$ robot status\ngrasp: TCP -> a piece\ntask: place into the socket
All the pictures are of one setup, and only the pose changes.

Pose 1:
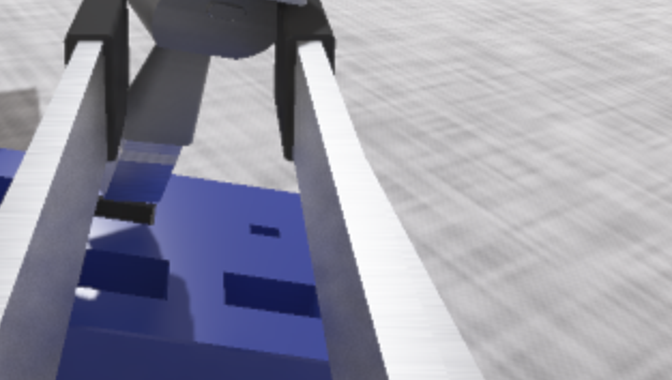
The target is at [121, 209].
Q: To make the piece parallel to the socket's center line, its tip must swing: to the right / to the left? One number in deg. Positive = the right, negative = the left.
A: 11.3
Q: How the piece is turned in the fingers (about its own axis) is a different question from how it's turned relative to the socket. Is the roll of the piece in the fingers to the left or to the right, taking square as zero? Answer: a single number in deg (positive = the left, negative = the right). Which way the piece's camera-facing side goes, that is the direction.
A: -24.9
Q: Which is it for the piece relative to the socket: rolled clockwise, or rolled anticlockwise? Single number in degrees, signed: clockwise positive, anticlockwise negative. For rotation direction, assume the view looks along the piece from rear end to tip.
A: -24.6
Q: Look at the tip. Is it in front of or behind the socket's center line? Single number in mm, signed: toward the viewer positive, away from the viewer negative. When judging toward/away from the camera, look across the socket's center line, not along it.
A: 3.1

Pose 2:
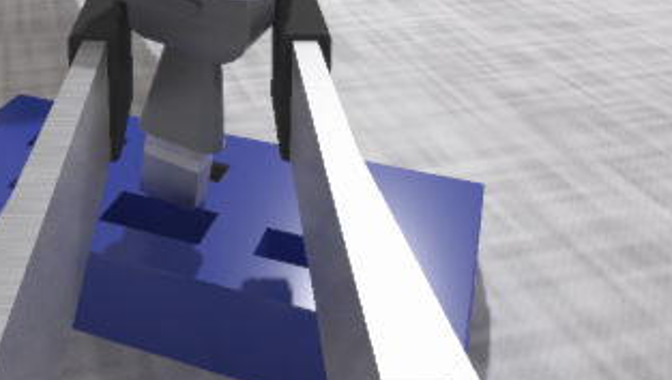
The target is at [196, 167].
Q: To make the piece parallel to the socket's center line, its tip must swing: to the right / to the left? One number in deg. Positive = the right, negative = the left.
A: 7.8
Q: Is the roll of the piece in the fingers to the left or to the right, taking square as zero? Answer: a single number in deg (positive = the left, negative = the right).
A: 24.2
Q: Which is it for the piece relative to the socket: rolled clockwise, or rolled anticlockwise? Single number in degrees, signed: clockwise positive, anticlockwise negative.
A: 2.7
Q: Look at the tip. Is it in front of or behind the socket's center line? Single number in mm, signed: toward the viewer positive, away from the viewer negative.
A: 13.8

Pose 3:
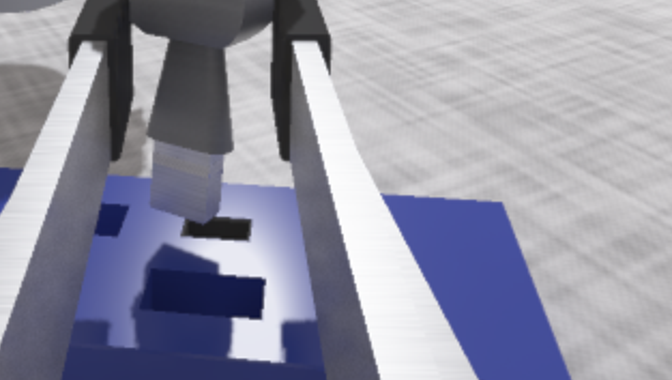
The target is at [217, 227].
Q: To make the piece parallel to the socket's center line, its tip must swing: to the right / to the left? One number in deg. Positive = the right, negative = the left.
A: 4.3
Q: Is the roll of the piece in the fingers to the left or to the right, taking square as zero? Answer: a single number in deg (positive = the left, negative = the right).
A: 27.9
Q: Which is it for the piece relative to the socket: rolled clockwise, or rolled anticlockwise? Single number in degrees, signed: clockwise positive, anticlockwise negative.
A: 21.1
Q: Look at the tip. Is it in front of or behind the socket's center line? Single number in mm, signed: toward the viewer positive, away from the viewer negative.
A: 3.9

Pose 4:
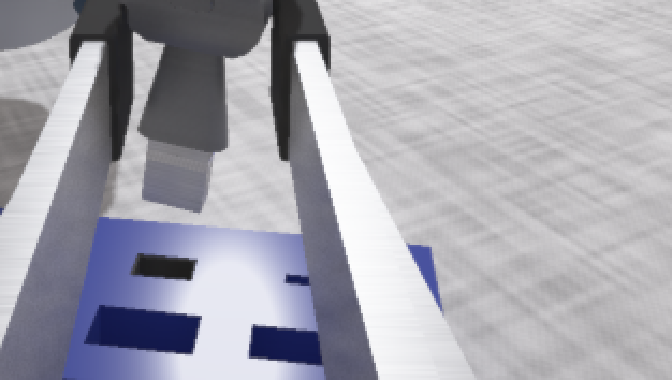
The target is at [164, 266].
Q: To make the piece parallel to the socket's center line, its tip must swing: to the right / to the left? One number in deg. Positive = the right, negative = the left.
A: 7.3
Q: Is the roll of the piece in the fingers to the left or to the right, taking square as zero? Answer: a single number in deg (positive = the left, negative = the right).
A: 12.4
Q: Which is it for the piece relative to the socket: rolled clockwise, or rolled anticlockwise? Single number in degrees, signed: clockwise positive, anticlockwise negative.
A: 4.1
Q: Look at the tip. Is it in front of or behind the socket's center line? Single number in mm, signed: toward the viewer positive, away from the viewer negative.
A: 12.1

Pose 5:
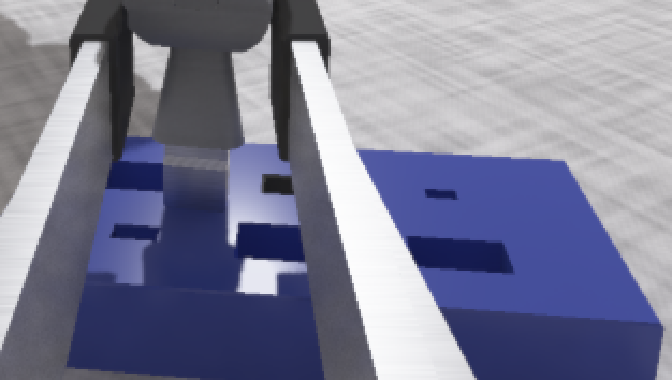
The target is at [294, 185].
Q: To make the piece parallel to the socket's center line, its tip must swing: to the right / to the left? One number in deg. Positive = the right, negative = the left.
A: 1.8
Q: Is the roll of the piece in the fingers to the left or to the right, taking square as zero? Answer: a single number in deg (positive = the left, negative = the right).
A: 7.3
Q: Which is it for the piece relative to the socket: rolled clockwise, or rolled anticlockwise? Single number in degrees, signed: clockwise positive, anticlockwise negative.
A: 1.1
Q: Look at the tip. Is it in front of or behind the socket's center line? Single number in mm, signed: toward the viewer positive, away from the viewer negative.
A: 8.3

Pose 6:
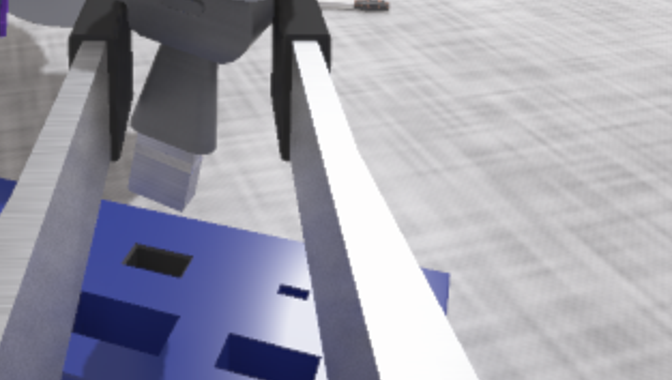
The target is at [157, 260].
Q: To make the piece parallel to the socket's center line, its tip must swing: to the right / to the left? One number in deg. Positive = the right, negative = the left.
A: 10.6
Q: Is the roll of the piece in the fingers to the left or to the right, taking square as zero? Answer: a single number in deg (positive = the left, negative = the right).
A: 21.1
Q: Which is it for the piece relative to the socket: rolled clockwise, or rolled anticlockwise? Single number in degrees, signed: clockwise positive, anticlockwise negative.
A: 1.5
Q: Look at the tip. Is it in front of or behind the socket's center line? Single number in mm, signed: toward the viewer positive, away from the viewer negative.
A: 4.7

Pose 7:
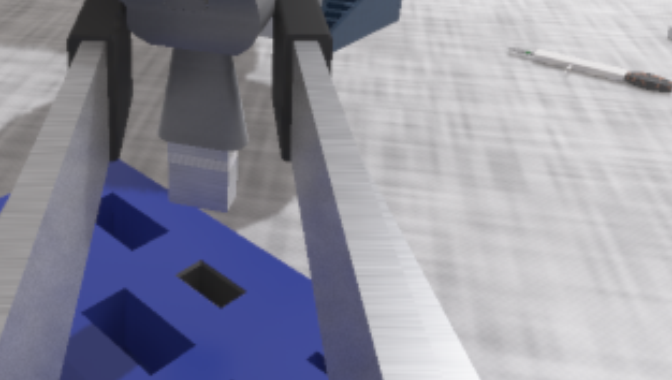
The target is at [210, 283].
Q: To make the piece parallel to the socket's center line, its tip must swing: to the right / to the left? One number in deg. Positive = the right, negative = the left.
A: -1.1
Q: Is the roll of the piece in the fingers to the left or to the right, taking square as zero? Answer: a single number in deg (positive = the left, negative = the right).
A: 17.6
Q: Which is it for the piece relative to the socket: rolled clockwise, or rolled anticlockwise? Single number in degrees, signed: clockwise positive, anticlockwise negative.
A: -28.8
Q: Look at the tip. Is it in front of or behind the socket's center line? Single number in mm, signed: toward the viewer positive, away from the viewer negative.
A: -1.5
